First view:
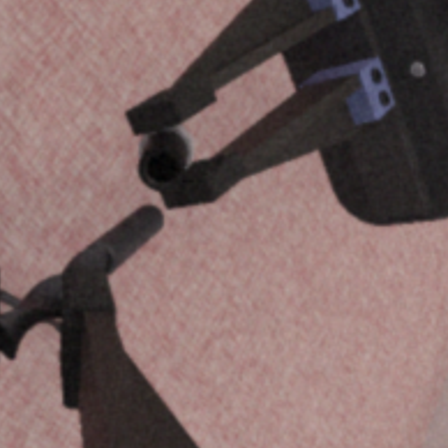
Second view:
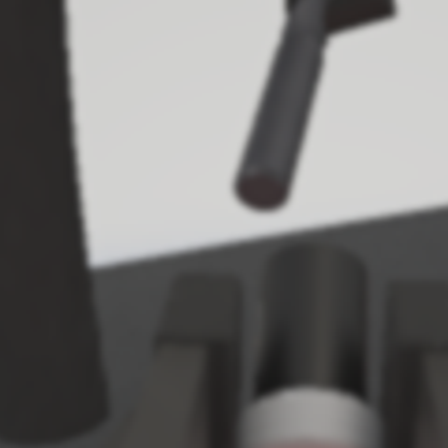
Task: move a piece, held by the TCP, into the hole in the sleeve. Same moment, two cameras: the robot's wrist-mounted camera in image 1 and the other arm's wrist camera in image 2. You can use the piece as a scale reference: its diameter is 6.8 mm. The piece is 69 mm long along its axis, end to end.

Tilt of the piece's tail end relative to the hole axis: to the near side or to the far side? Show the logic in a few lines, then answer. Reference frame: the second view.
Leading end at (260, 193)
30 mm back along its center line: (299, 56)
If it were straight, that would be at (271, 18)
The difference has a component of 32.9 px to the far side
At about 5.61 px/mm, that's 32.9 / 5.61 = 5.9 mm
Its tail end leans asin(5.9 / 30) = 11° that way, so its leading end points to the near side
Answer: Far side
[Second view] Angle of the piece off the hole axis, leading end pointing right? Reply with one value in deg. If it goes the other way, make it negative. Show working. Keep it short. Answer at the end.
Leading end at (260, 193)
30 mm back along its center line: (299, 56)
If it were straight, that would be at (271, 18)
The difference has a component of 30.1 px right
At about 7.69 px/mm, that's 30.1 / 7.69 = 3.9 mm
Its tail end leans asin(3.9 / 30) = 7° that way, so its leading end points left
Answer: -7
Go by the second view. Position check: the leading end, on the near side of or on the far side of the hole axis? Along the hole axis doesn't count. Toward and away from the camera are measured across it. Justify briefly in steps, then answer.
The second view: leading end at (260, 193), hole at (313, 275)
The first view: leading end at (150, 218), hole at (161, 168)
Let g be the gap along the axis, d the offset away from the second view's camera, and s the offset to the right in the second view
s ≈ -6.2 mm
In the second view it looks 9.2 mm out along the axis: 0.8 g - 0.6 d - 0.02 s = 9.2
In the first view it looks 0.2 mm across the axis (right is positive): -0.8 d - 0.6 s = 0.2
Solving: g = 14.6 mm, d = 4.4 mm
Answer: Far side
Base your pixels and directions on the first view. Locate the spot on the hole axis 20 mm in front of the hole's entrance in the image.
(156, 192)
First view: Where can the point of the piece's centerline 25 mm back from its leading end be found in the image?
(110, 251)
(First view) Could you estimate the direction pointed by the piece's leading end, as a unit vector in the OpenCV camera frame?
[0.42, -0.36, 0.84]
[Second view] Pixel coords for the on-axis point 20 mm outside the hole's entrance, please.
(317, 135)
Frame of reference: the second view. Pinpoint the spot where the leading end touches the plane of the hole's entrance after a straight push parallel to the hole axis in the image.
(254, 298)
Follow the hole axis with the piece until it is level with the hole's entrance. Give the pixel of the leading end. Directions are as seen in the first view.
(154, 199)
